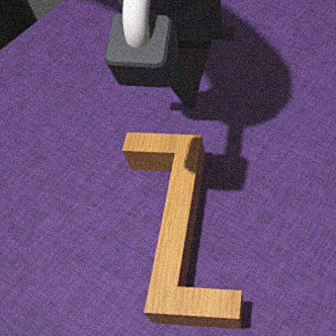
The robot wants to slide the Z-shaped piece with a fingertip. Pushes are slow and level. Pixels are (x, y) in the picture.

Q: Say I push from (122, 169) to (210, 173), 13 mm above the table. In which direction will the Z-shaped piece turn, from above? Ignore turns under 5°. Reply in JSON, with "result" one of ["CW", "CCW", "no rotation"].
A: {"result": "CW"}
